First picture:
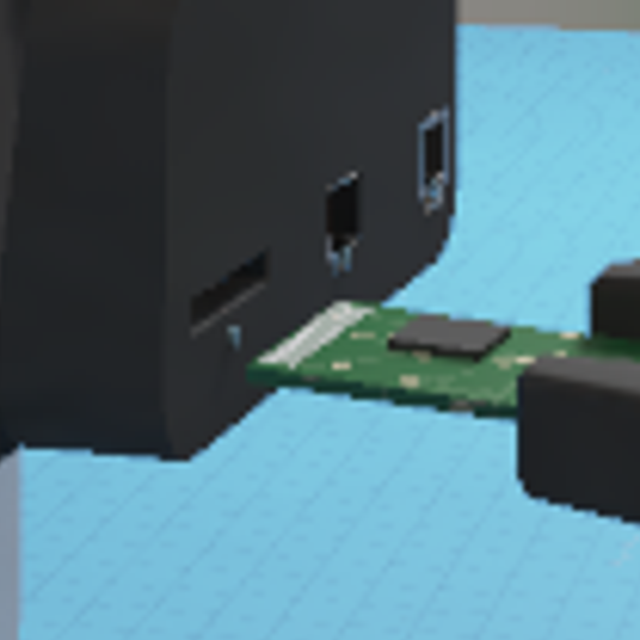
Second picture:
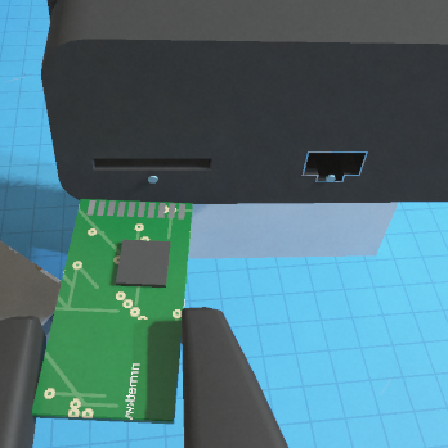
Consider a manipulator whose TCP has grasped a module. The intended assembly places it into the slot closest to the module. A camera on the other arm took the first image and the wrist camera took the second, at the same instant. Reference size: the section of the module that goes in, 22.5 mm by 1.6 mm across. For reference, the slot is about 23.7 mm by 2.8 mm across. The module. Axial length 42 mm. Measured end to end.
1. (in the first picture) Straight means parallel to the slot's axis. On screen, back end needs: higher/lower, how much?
Higher, 3°

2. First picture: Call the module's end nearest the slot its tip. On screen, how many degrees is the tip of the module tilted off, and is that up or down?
3°, up

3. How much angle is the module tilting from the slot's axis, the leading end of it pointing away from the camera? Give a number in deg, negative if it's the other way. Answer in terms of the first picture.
+5

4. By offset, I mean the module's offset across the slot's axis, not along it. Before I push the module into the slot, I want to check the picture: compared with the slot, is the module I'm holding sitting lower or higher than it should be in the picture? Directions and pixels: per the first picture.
lower

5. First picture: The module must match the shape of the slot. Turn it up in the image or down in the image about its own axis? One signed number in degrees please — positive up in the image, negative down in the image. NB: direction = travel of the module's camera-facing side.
+3

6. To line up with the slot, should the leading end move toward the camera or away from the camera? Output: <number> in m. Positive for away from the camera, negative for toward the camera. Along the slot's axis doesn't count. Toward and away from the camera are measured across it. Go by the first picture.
+0.0022

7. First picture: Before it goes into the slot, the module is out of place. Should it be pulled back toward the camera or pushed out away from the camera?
Pushed out
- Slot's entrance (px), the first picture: [232, 290]
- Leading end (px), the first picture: [293, 339]
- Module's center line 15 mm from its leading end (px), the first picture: [441, 361]
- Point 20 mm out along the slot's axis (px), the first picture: [432, 305]
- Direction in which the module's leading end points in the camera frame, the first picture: [-0.93, -0.03, 0.37]
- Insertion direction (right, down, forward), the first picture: [-0.96, -0.01, 0.27]
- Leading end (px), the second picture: [137, 202]
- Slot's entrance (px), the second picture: [152, 164]
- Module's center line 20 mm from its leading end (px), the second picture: [122, 291]
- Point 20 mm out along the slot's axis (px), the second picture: [151, 245]
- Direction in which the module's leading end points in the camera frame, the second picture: [0.04, -0.74, 0.67]
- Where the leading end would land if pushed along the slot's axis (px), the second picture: [137, 175]
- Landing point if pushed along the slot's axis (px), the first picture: [221, 334]

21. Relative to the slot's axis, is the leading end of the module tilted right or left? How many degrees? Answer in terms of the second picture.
Right, 6 degrees

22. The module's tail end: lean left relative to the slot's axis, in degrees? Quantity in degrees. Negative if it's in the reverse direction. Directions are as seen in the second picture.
+6
